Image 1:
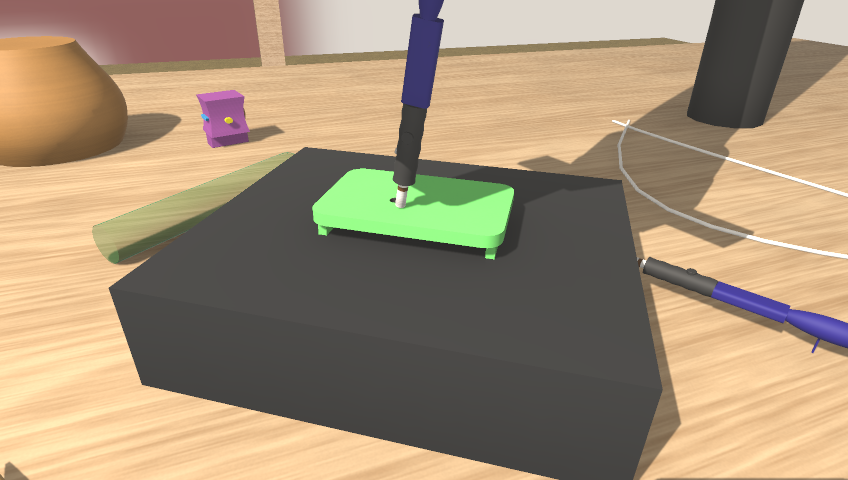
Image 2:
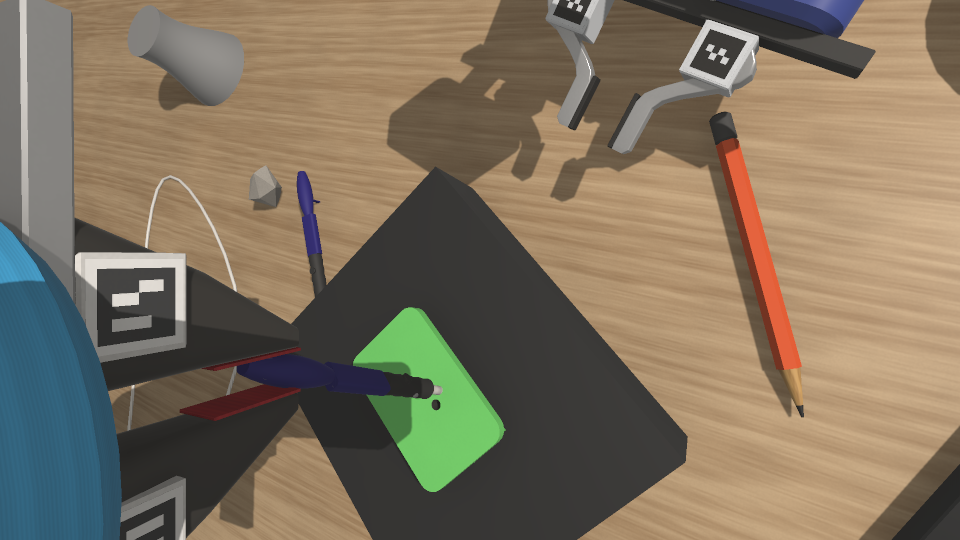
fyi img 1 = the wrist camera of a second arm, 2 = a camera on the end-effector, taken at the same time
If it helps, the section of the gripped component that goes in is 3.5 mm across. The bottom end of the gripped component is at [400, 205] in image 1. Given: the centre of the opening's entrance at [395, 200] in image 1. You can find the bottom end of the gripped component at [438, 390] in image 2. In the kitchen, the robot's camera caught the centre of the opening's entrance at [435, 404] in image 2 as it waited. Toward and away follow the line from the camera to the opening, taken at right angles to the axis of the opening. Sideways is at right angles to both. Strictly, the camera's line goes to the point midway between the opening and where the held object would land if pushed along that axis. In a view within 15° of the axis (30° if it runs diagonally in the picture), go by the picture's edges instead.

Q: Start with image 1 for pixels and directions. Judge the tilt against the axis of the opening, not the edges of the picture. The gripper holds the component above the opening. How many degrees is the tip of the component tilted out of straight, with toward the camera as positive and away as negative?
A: -8°
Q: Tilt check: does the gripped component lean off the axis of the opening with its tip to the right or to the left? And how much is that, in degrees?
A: left, 7°
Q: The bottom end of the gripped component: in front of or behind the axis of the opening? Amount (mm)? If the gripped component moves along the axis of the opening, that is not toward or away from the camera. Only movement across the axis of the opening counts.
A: in front, 5.8 mm
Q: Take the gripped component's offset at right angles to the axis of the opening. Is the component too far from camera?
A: No
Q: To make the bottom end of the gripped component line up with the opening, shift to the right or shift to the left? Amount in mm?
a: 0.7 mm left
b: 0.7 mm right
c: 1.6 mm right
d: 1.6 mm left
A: d
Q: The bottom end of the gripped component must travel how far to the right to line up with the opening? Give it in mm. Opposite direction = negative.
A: -1.6
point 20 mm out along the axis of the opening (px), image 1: [394, 145]
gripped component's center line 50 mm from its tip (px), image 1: [422, 57]
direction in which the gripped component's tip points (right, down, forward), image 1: [-0.15, 0.78, 0.60]
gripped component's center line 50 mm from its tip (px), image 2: [354, 379]
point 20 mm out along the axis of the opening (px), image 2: [407, 413]
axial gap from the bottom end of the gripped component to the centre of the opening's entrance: 0.9 mm
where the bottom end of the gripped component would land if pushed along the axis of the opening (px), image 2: [440, 390]
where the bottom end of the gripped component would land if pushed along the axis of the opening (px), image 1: [400, 207]
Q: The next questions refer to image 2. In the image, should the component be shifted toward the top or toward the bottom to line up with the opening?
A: Toward the bottom
